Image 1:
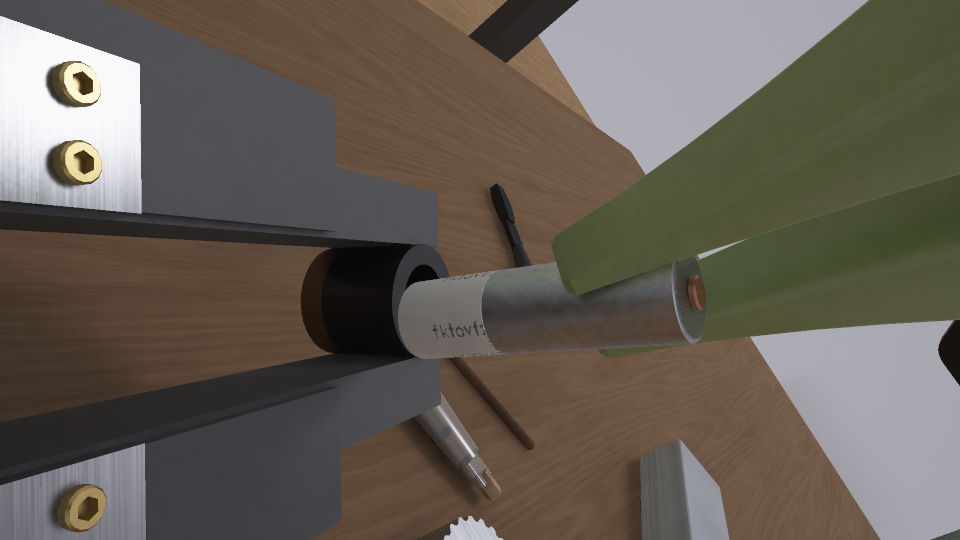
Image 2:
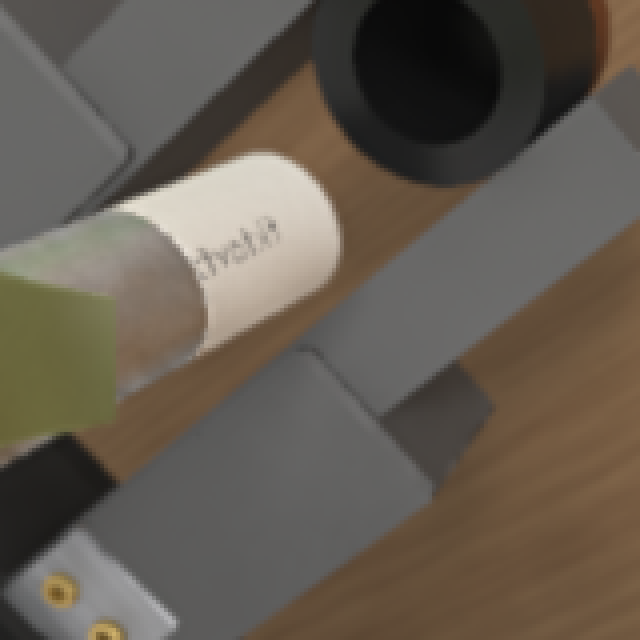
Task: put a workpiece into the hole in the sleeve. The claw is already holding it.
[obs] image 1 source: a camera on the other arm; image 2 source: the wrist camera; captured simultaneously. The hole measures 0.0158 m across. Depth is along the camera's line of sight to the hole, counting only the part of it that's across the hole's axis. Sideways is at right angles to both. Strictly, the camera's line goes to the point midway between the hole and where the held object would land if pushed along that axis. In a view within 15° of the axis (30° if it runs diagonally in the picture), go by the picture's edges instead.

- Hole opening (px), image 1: (424, 300)
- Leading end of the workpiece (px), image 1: (422, 320)
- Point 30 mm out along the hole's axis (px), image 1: (554, 301)
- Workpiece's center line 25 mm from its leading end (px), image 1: (539, 308)
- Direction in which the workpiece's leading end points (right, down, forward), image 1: [-0.82, 0.12, 0.57]
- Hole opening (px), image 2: (426, 67)
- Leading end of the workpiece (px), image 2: (281, 223)
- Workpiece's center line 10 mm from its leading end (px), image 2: (209, 257)
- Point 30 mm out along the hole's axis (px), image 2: (270, 146)
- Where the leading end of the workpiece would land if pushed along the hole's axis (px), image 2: (332, 191)
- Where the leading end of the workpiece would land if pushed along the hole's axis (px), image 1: (375, 319)

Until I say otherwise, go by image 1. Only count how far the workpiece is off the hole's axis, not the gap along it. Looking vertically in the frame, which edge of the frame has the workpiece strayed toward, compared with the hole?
The bottom edge

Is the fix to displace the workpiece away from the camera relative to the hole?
Yes

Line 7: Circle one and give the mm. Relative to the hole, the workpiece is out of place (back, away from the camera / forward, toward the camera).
Forward, toward the camera, 18 mm

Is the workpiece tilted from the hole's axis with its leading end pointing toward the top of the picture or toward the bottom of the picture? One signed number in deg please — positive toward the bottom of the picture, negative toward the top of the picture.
+5

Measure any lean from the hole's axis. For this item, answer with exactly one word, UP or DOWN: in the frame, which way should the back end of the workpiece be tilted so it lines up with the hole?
DOWN

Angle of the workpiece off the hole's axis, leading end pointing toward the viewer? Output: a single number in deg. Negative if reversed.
-8

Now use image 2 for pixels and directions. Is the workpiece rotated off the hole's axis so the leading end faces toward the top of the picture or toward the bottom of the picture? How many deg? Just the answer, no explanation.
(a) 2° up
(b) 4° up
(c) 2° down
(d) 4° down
d

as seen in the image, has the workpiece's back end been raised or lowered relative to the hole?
it's been raised.
